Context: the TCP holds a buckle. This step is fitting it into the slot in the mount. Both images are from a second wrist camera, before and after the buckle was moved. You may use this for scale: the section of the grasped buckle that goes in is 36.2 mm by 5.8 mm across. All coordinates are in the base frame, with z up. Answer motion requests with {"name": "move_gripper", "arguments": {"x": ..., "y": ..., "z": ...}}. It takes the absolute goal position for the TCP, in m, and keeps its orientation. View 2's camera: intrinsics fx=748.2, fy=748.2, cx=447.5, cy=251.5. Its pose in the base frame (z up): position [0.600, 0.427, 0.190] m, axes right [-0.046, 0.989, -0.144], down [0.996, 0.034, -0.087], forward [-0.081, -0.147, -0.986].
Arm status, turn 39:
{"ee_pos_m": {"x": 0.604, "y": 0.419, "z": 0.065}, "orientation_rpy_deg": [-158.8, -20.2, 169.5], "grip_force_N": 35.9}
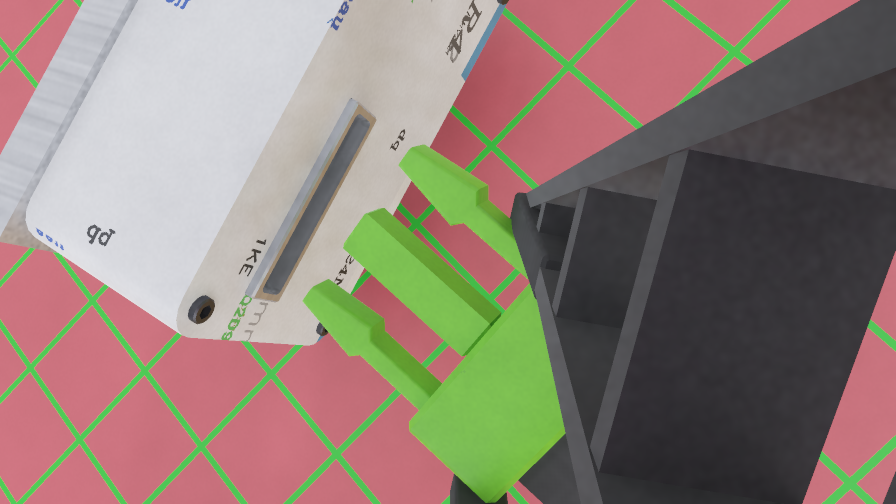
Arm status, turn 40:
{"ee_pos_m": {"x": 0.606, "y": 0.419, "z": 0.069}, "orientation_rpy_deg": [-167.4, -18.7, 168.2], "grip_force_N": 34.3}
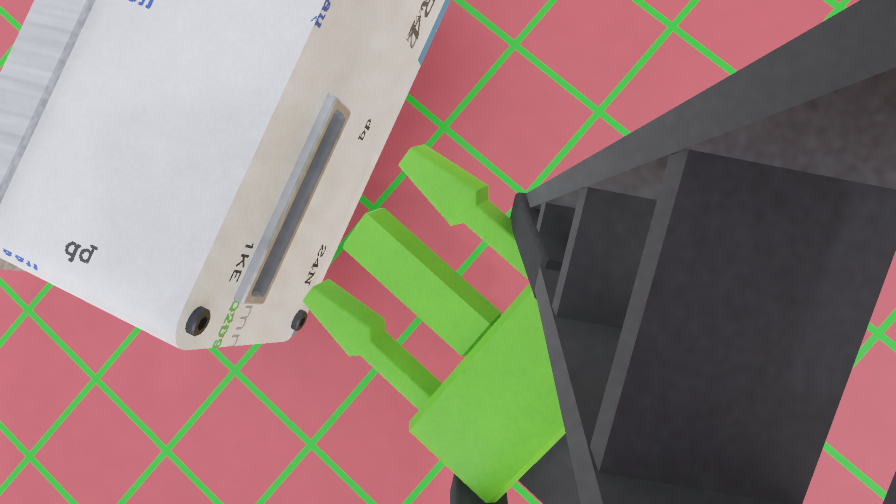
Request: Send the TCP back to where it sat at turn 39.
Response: {"name": "move_gripper", "arguments": {"x": 0.604, "y": 0.419, "z": 0.065}}

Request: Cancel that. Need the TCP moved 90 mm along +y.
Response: {"name": "move_gripper", "arguments": {"x": 0.606, "y": 0.509, "z": 0.069}}

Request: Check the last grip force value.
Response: 34.3 N
